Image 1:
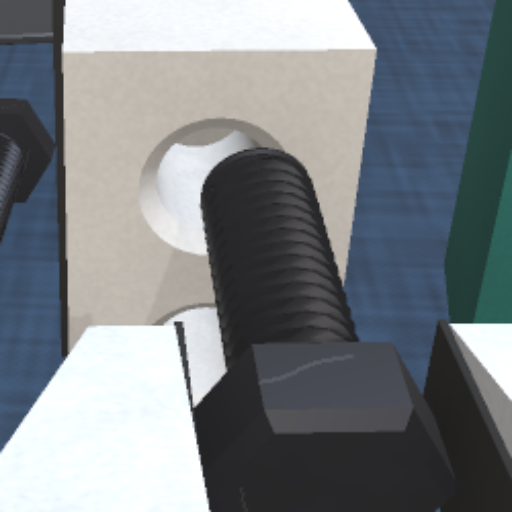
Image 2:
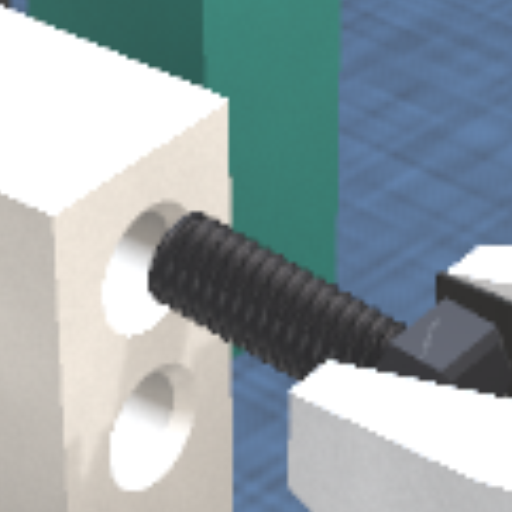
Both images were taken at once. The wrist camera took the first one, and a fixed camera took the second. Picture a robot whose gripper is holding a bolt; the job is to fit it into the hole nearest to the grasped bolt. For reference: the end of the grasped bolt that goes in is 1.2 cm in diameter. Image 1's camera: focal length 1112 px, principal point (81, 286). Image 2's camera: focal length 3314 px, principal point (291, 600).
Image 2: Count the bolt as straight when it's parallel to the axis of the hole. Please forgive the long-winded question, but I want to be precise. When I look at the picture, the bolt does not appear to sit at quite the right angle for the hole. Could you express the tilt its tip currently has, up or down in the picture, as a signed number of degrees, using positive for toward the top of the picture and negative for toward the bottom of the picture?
+5°
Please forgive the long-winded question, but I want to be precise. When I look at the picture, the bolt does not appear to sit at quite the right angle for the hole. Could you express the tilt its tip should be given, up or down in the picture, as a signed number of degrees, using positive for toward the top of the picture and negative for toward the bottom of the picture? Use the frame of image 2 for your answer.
-5°
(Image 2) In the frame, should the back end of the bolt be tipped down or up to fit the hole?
up
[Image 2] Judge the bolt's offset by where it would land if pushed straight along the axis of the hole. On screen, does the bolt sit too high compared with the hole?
Yes
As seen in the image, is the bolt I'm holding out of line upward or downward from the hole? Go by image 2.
upward
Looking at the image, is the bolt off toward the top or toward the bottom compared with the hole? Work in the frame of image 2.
It's off toward the top of the image.
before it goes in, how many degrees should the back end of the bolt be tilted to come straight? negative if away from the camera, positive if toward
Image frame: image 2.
+6°
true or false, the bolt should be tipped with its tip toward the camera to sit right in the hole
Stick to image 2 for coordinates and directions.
false
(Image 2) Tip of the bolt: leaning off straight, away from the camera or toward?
Toward
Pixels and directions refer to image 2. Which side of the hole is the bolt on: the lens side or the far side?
the far side
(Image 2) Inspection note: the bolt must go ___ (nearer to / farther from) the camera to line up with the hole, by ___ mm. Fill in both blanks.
Nearer to, 3.0 mm
